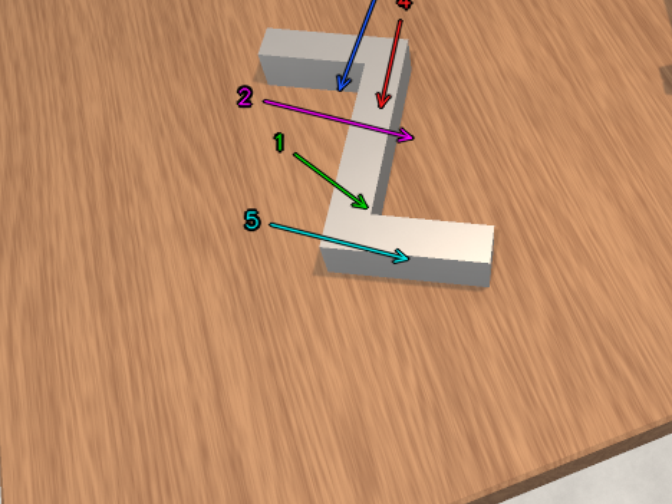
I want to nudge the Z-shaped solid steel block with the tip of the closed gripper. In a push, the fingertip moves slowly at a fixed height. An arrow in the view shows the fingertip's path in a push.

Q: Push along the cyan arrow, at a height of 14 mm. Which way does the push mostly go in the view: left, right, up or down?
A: right

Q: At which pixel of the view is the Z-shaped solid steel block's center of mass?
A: (370, 148)

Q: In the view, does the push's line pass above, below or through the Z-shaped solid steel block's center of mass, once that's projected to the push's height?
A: Below it

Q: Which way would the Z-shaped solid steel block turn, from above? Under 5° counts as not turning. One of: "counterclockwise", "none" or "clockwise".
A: counterclockwise
